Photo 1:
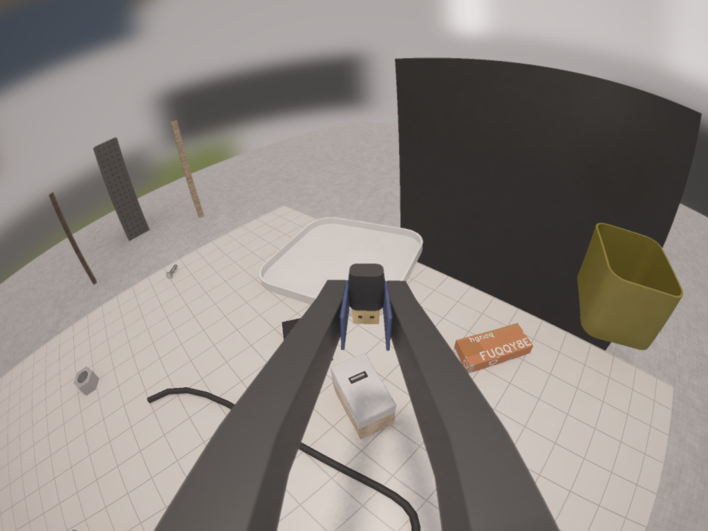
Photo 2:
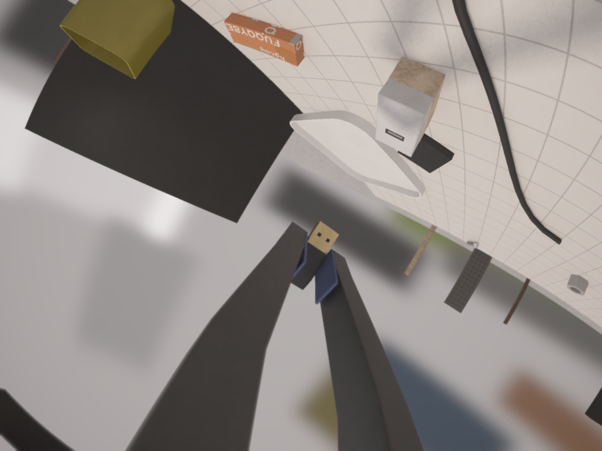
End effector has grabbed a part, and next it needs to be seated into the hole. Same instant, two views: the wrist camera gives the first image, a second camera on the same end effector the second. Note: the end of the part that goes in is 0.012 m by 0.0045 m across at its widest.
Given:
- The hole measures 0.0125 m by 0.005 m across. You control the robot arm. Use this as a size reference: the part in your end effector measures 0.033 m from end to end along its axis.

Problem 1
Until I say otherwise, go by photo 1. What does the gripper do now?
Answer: Roll the part 27.9° counterclockwise, as seen from its back end. Shift the part 4.3 mm left and 3.1 mm farther from the camera. Then push it straight in.
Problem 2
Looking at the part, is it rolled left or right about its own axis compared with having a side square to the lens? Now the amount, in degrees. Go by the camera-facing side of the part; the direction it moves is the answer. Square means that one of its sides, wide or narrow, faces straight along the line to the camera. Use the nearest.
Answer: left, 0.4°
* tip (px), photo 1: [366, 320]
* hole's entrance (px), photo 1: [358, 377]
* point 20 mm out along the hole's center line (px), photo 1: [357, 363]
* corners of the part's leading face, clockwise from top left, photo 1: [353, 316], [379, 316], [379, 324], [352, 324]
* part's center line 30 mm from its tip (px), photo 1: [366, 275]
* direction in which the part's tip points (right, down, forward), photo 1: [0.02, 0.72, 0.69]
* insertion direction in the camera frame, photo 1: [0.02, 0.72, 0.69]
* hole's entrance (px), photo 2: [394, 135]
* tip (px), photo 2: [328, 227]
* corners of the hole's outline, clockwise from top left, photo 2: [385, 128], [404, 137], [403, 141], [385, 132]
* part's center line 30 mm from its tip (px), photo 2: [295, 277]
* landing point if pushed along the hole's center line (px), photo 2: [391, 128]
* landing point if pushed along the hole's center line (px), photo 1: [364, 381]
